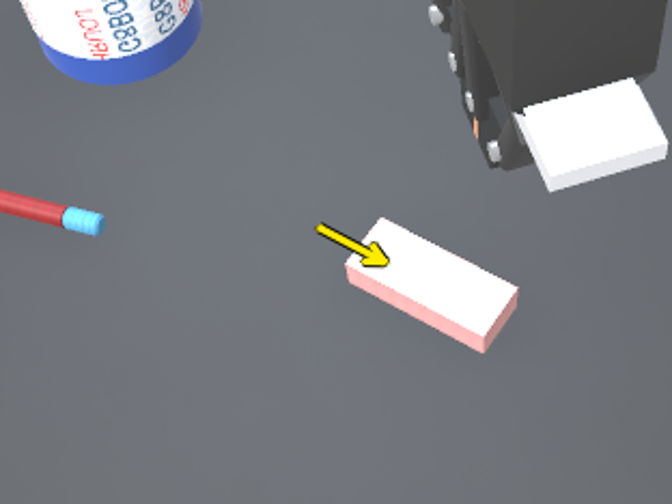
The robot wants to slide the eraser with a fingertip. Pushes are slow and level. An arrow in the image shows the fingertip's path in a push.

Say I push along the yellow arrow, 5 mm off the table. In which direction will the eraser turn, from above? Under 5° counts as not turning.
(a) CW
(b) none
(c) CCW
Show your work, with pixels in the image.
The push goes from (320, 228) to (384, 261).
In the image, it goes mostly right.
The center of mass is at (431, 284).
The push's line passes through the center of mass.
Pushing right, through the center of mass, slides it with almost no turn.
Answer: b
